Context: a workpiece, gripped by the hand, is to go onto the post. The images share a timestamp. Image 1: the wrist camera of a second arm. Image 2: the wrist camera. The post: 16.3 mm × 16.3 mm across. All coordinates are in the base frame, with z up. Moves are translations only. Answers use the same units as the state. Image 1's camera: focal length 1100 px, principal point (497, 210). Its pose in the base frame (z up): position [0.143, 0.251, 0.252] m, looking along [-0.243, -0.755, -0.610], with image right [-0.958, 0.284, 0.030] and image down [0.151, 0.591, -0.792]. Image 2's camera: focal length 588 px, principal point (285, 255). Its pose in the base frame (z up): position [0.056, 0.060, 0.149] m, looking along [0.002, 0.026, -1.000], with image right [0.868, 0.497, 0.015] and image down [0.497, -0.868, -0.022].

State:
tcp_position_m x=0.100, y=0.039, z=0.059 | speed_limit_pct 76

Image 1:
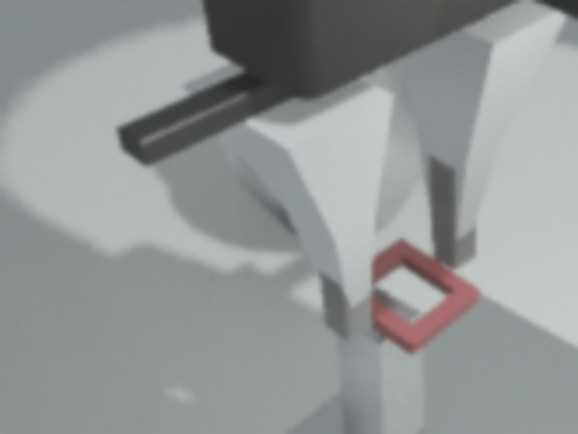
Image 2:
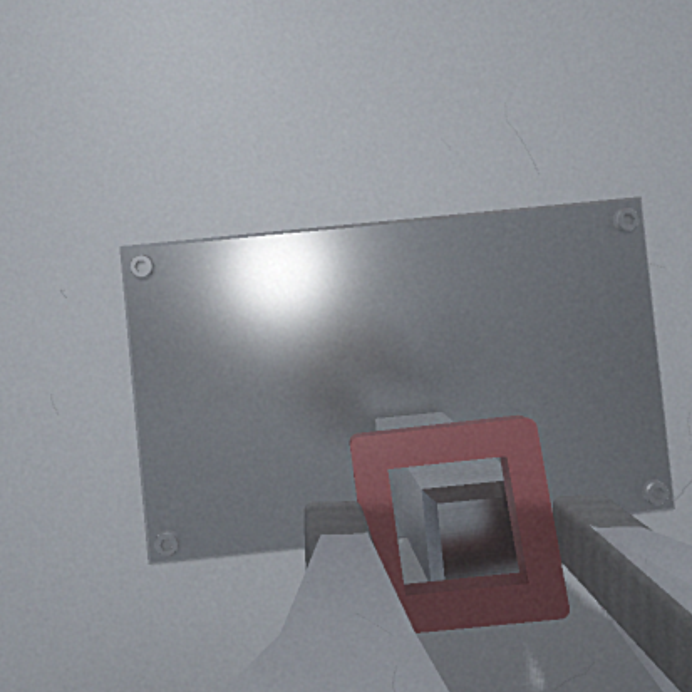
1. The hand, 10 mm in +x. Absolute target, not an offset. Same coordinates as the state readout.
x=0.110, y=0.039, z=0.059
